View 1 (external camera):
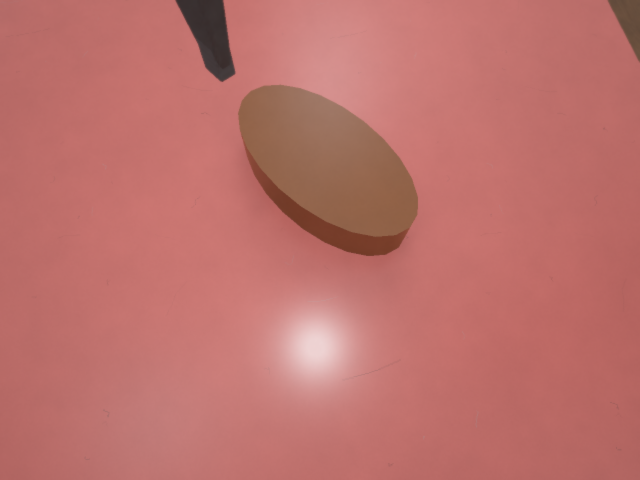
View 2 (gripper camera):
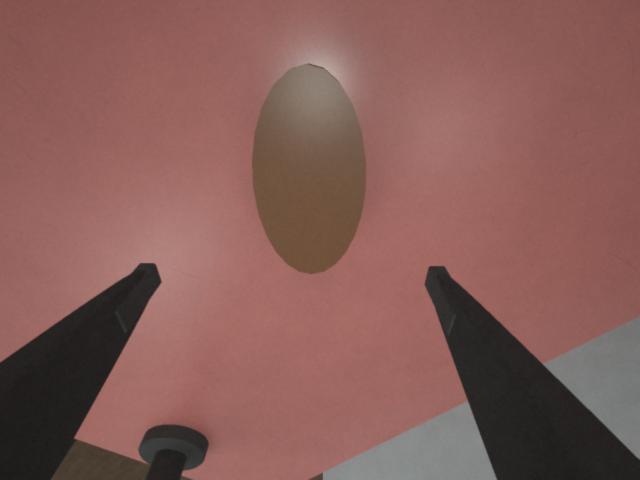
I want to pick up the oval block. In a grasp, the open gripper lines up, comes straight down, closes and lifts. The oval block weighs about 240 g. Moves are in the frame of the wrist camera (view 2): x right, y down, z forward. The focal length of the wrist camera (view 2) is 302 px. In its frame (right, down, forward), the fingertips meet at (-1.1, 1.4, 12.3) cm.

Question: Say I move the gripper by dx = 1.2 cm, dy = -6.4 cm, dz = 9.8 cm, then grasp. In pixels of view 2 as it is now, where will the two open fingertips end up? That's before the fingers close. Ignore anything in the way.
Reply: (247, 170) and (395, 171)

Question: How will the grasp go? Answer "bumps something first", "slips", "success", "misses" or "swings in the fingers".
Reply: success

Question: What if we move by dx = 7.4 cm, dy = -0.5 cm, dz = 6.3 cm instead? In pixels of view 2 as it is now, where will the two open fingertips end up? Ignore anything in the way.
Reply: (334, 253) and (509, 254)

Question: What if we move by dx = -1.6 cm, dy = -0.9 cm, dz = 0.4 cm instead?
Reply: (125, 249) and (383, 252)

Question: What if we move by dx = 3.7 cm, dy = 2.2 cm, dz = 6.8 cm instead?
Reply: (275, 296) and (446, 298)

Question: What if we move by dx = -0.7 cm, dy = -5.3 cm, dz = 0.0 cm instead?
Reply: (142, 142) and (408, 146)
